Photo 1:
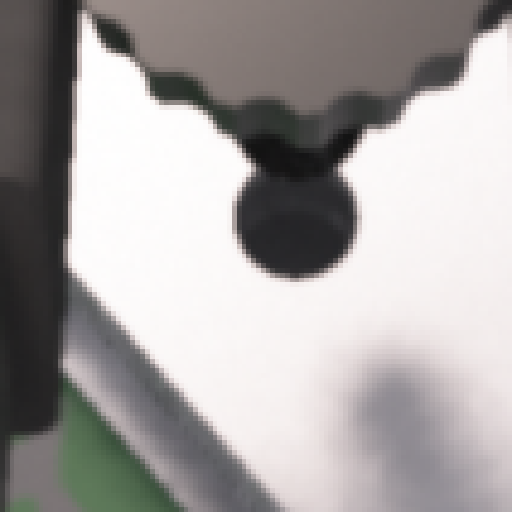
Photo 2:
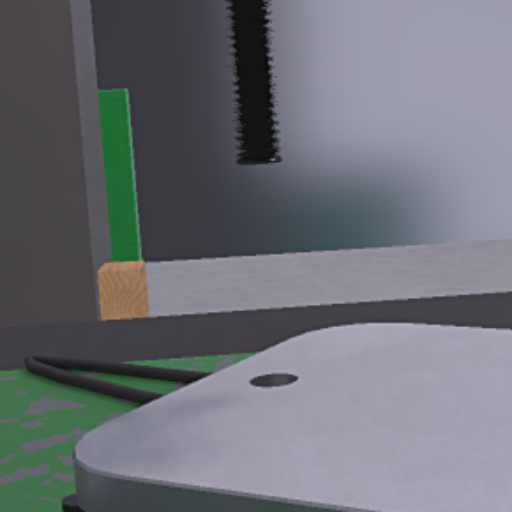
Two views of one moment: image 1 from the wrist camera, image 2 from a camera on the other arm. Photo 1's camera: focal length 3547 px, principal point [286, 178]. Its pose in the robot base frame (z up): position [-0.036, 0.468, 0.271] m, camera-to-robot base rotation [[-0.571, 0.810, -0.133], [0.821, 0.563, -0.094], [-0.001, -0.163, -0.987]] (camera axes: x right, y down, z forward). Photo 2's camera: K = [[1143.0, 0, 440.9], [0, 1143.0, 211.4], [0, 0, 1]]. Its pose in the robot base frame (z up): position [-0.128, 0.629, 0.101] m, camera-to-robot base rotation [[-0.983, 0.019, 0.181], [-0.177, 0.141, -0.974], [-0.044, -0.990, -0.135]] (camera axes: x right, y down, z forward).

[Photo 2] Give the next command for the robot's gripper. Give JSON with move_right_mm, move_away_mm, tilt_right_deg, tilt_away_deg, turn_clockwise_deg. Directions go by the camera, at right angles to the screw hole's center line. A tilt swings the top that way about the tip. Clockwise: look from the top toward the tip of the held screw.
{"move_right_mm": 0.0, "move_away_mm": 0.0, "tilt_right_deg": 0, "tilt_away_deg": 0, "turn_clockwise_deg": 0}
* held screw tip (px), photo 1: [297, 112]
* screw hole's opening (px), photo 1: [295, 217]
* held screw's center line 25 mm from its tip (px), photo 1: [296, 17]
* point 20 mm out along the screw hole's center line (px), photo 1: [296, 165]
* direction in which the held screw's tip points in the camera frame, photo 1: [0.00, 0.16, 0.99]
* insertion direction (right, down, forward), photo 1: [0.00, 0.16, 0.99]
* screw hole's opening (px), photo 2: [273, 380]
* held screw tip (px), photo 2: [259, 162]
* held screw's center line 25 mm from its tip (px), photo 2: [248, 9]
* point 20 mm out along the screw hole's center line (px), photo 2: [266, 264]
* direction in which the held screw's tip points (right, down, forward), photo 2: [0.05, 0.99, 0.13]
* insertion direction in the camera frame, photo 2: [0.04, 0.99, 0.14]
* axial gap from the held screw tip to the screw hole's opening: 0.037 m
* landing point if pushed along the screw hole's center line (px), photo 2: [273, 380]
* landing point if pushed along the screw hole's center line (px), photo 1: [296, 217]
